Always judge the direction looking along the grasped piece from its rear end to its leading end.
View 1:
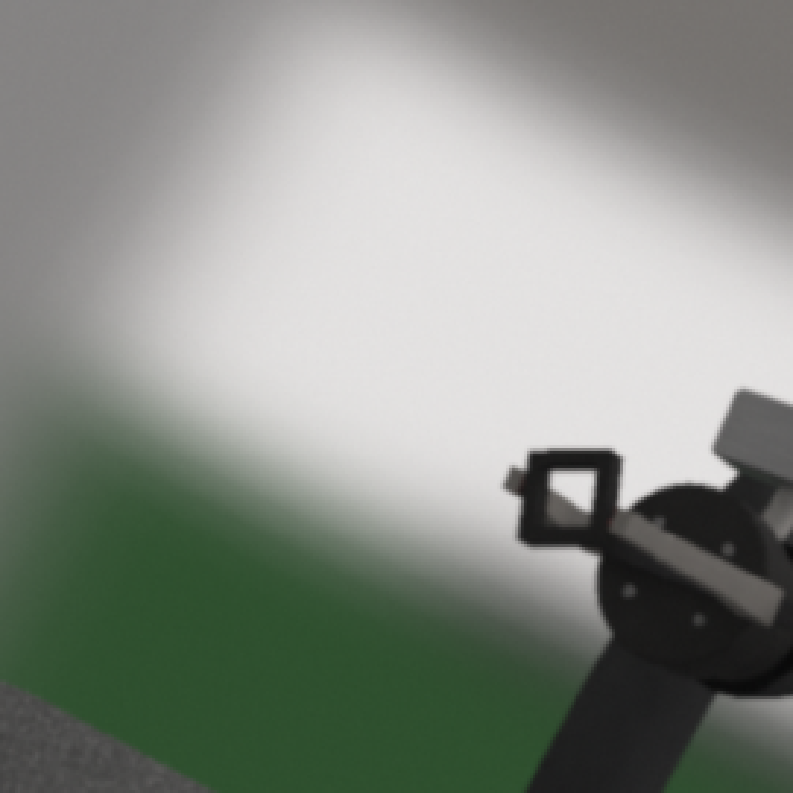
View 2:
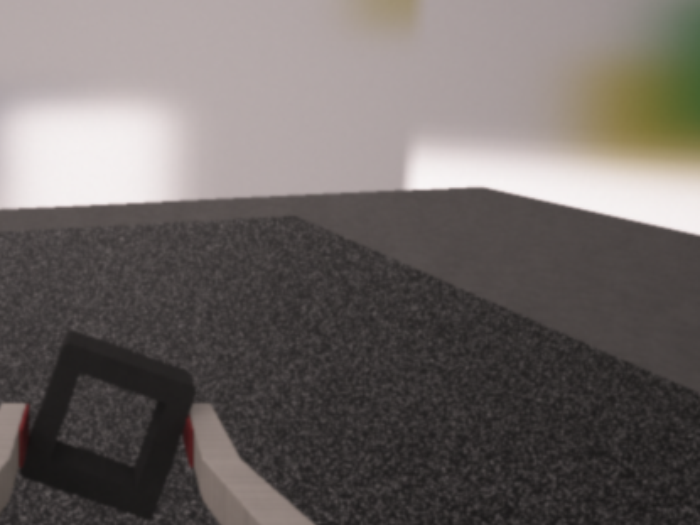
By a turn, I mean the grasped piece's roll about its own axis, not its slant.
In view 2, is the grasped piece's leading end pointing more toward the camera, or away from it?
Away

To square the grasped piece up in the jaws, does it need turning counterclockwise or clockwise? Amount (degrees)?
19° counterclockwise

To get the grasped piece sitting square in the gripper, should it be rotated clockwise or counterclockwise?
Counterclockwise
